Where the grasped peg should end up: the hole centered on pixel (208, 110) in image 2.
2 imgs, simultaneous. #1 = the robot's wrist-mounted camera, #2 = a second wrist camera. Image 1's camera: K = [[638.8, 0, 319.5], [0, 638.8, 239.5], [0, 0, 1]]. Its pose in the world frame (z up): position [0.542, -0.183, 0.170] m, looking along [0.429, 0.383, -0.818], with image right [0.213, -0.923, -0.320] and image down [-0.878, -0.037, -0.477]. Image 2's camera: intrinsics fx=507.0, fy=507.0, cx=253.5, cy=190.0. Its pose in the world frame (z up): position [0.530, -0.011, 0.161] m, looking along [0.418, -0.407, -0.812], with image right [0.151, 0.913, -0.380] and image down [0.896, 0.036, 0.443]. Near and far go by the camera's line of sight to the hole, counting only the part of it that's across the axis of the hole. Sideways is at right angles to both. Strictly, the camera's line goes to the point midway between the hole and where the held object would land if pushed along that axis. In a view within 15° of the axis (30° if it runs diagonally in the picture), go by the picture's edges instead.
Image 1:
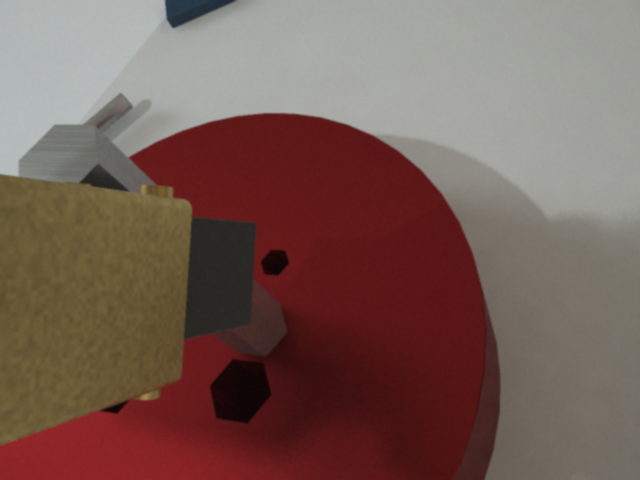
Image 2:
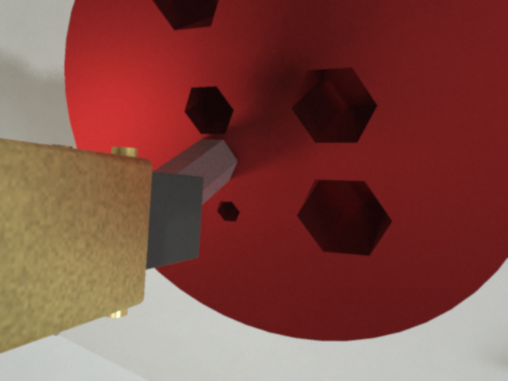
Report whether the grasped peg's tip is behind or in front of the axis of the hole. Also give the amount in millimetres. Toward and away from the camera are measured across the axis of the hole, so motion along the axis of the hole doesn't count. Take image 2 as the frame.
11 mm behind
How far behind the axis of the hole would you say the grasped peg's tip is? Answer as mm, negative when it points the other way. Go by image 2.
+11
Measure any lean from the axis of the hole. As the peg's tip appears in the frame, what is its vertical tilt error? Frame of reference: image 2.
Tip tilted down
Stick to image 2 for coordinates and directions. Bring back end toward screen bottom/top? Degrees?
Toward screen bottom, 2°
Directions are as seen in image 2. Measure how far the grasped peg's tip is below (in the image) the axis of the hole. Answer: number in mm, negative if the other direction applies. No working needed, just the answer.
+15
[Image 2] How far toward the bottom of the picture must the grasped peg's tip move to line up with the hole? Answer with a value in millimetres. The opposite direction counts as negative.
-15
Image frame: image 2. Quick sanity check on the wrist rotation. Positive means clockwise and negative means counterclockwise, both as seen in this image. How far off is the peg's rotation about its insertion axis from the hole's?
2°
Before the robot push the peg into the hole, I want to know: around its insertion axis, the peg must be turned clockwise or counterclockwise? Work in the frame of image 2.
Counterclockwise
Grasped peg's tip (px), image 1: (259, 328)
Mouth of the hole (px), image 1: (240, 390)
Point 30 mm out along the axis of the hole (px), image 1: (186, 353)
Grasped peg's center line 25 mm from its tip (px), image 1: (219, 295)
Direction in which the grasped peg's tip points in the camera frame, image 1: [0.32, 0.44, 0.84]
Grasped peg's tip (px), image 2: (215, 160)
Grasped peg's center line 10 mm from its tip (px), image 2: (201, 170)
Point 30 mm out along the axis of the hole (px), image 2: (162, 143)
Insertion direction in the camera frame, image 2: [0.38, -0.44, 0.81]
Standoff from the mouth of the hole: 0 mm
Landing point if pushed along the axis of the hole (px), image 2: (215, 159)
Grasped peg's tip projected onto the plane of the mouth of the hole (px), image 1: (259, 328)
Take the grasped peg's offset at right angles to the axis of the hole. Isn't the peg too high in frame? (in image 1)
Yes
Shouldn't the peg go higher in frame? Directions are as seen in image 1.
No
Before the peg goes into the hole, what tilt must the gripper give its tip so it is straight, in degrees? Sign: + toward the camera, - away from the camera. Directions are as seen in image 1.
+2°
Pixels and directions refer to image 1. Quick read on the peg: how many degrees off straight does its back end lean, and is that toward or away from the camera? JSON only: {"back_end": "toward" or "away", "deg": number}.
{"back_end": "toward", "deg": 2}
